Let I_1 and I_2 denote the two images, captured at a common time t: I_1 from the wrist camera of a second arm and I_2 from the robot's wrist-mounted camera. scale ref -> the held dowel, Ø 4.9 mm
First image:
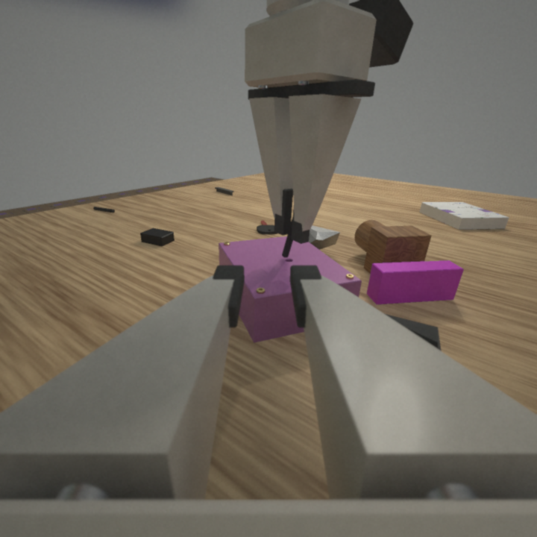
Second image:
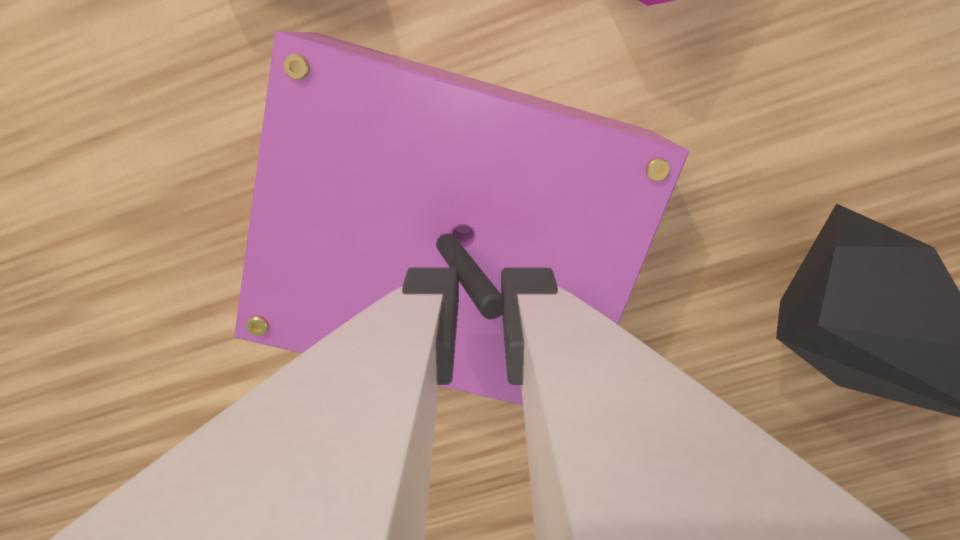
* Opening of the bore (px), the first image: (288, 260)
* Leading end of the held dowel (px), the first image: (284, 256)
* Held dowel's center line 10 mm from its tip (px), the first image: (288, 245)
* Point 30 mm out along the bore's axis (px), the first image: (291, 219)
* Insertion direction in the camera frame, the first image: [-0.04, 0.90, 0.42]
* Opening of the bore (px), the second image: (463, 237)
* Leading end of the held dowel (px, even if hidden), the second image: (446, 242)
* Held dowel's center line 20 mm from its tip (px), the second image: (471, 277)
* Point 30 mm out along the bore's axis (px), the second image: (458, 290)
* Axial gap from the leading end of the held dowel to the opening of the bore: 2 mm
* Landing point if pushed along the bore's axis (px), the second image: (446, 240)
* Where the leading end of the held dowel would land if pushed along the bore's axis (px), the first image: (284, 258)
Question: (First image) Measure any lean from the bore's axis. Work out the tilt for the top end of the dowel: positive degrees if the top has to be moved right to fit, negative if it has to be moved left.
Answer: -10°
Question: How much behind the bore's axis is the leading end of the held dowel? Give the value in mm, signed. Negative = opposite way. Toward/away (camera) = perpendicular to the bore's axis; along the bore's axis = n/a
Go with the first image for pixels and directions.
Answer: 2
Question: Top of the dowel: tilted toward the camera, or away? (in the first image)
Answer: Toward
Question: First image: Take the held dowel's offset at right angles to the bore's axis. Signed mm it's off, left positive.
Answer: 3 mm
